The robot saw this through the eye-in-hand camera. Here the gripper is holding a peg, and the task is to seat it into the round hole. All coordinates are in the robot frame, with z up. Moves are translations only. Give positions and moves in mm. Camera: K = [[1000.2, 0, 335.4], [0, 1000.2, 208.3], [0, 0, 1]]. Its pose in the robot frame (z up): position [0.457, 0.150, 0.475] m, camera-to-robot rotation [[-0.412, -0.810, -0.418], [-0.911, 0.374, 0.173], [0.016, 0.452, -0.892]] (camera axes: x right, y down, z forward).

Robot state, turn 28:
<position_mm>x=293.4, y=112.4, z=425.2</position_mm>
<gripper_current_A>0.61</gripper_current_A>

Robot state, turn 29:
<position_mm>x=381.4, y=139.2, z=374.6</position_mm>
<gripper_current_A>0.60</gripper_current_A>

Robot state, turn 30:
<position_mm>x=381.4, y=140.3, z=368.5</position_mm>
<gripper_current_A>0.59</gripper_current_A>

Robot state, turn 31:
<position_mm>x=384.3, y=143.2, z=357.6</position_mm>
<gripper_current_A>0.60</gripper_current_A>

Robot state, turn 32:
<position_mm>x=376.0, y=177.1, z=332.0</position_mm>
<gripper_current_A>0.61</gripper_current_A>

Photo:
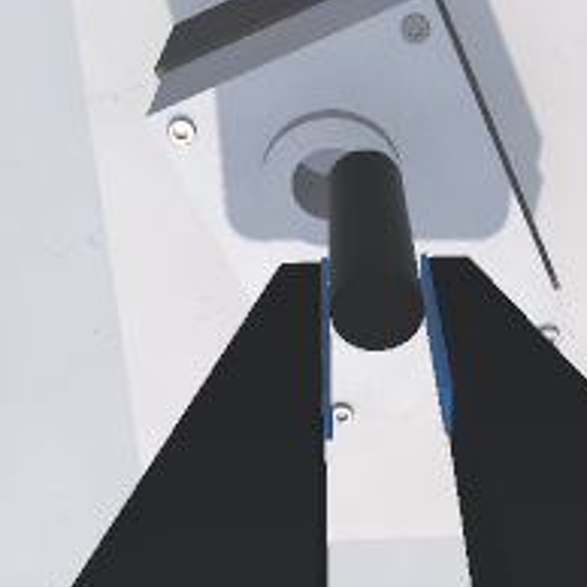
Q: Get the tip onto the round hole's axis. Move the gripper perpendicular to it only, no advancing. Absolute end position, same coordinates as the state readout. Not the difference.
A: x=377.2, y=183.9, z=332.0
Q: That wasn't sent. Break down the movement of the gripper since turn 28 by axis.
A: x=82.6, y=64.7, z=-93.2
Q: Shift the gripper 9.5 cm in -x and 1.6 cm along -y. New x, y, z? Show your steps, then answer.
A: Now at x=376.0, y=177.1, z=332.0
Move by x=-95.0, y=-16.0, z=0.0
x: 376.0 - 95.0 = 281.0
y: 177.1 - 16.0 = 161.1
z: 332.0 + 0.0 = 332.0
Answer: x=281.0, y=161.1, z=332.0
